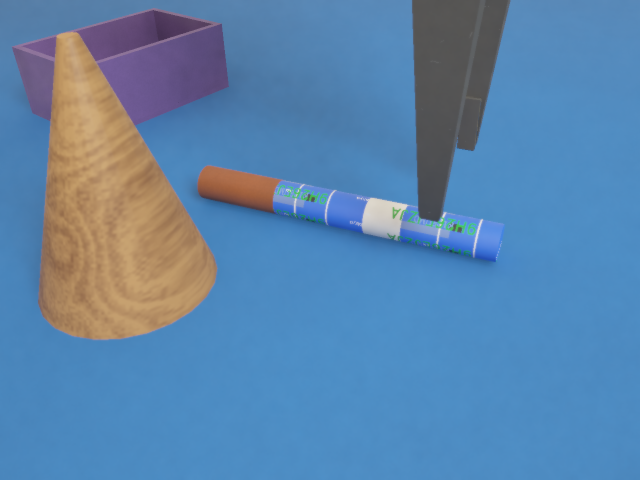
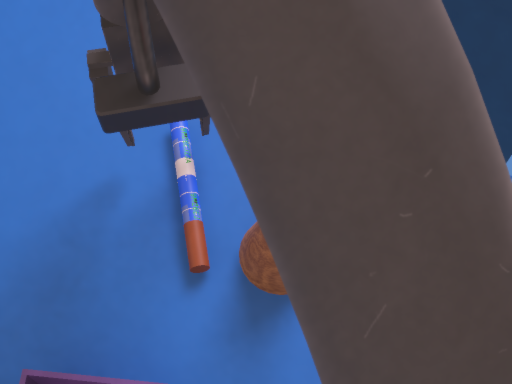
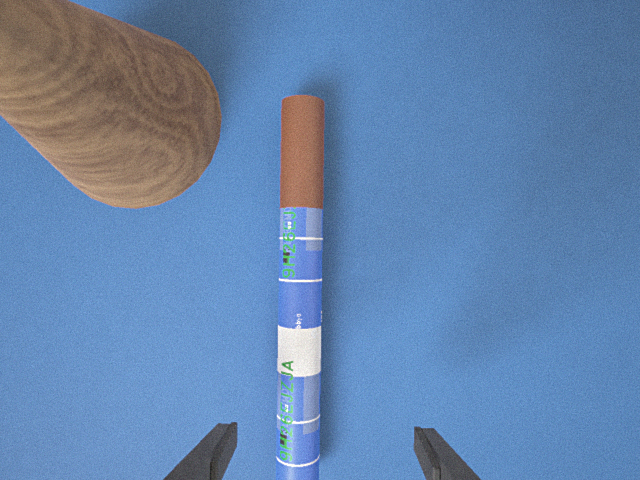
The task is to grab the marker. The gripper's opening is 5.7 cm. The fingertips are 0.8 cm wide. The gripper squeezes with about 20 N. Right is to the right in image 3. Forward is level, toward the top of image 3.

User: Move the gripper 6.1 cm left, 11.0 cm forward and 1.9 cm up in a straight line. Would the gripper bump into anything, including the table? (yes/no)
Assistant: yes
